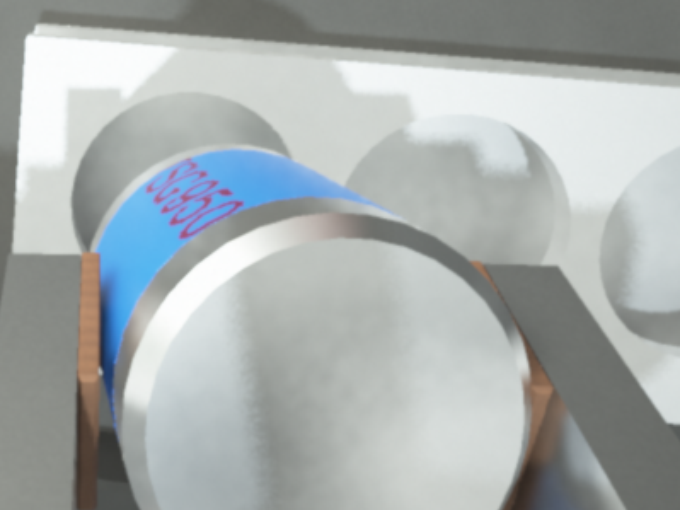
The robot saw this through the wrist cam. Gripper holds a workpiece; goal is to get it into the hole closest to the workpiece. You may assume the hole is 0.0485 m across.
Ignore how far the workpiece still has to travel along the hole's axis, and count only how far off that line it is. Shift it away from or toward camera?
Away

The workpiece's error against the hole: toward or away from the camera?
Toward

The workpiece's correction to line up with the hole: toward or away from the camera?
Away

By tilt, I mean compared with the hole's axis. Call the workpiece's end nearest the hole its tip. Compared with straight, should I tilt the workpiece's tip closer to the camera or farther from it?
Closer to the camera.

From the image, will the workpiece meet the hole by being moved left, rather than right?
Yes

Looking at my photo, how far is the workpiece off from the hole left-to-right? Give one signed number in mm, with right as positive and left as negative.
+1.9 mm

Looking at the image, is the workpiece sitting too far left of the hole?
No

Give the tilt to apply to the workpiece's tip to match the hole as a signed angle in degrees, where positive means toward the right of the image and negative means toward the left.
+7°

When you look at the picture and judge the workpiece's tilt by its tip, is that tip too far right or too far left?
The tip is too far left.
